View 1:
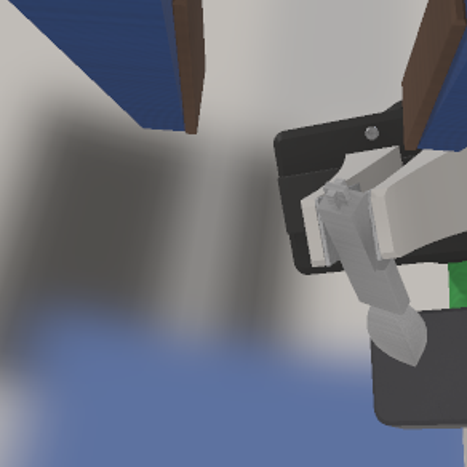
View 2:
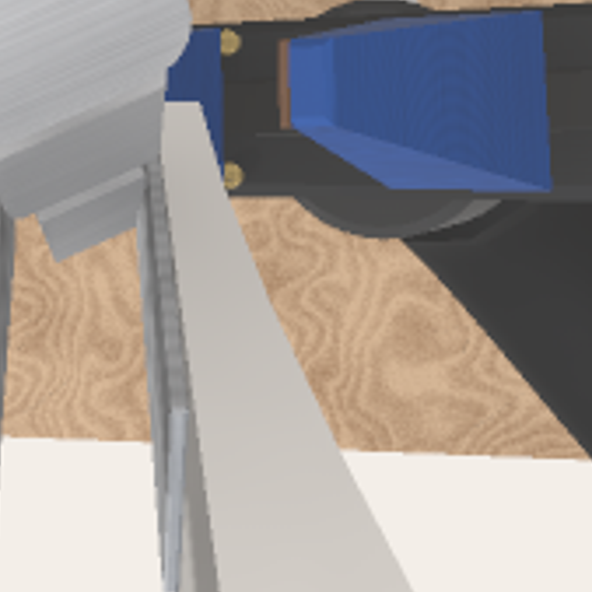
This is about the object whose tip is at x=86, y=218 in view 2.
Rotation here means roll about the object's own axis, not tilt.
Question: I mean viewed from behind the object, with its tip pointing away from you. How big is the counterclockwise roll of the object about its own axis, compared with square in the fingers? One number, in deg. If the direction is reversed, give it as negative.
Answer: +24
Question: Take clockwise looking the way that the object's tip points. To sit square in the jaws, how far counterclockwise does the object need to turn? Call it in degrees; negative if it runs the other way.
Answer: -24
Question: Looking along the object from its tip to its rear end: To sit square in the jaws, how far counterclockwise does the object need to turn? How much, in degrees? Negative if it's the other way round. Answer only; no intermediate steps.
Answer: +24
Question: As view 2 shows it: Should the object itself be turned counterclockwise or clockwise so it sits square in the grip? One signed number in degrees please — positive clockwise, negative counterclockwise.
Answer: +24
